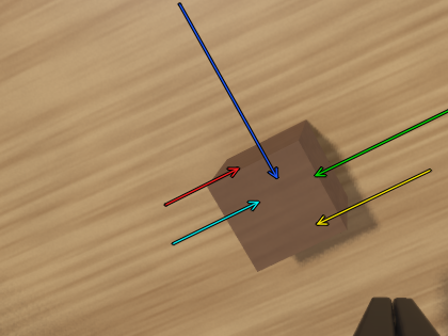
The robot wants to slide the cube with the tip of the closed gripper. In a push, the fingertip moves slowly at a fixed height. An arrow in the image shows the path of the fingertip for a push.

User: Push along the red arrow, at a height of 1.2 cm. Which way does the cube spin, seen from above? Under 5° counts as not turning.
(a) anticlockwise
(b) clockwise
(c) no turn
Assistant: b

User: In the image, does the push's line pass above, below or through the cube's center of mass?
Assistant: Above it

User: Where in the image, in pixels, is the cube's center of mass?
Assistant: [283, 192]

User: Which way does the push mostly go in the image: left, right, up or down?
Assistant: right
